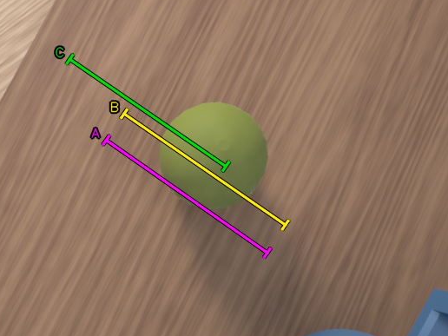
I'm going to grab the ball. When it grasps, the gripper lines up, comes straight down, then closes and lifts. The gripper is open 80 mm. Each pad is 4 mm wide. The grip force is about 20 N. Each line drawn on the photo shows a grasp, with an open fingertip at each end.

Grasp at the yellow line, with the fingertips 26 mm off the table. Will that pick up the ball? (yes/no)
yes
